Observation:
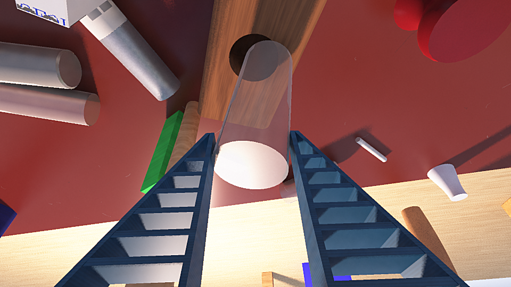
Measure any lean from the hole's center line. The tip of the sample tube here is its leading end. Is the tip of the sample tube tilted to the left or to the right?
The tip is tilted to the right.
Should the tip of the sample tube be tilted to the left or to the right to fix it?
The tip should be tilted to the left.
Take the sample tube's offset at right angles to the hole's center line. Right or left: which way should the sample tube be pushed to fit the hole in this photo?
It should be pushed to the left.
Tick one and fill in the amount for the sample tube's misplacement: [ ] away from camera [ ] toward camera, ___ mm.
Away from camera, 1.6 mm
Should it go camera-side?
Yes.
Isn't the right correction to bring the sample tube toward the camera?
Yes
